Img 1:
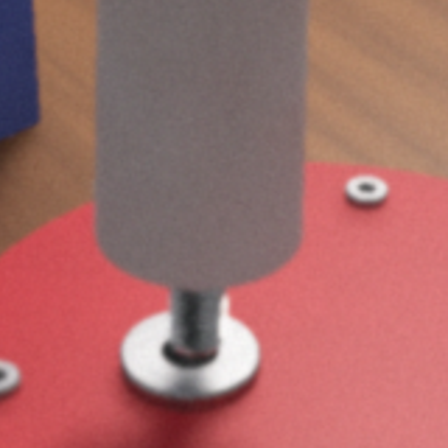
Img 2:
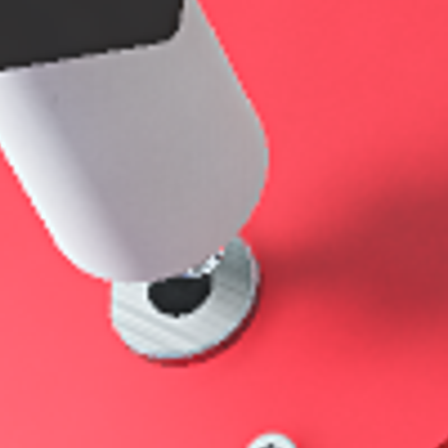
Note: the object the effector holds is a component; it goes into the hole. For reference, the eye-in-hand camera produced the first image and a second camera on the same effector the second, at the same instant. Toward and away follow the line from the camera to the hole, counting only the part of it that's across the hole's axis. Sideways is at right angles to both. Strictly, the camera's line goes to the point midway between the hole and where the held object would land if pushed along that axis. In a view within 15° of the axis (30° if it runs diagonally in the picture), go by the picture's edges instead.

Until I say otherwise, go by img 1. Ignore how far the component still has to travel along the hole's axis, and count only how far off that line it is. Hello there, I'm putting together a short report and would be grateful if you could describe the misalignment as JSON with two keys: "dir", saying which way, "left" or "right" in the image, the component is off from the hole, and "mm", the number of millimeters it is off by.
{"dir": "right", "mm": 0.7}
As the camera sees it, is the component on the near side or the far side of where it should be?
the near side
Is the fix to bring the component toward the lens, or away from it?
Away from the lens, 2.7 mm.
